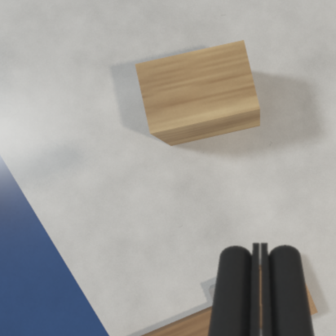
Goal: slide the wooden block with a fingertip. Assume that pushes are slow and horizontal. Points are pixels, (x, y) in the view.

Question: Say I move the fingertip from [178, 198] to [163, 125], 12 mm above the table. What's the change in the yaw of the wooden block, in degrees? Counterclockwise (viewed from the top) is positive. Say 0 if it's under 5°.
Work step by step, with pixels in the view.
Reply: In the view, it goes mostly up.
The center of mass is at [203, 98]. Projected to the push's height, it's at [206, 103].
The push's line passes left of the center of mass.
Pushing up, left of the center of mass, turns it clockwise.
Answer: -18
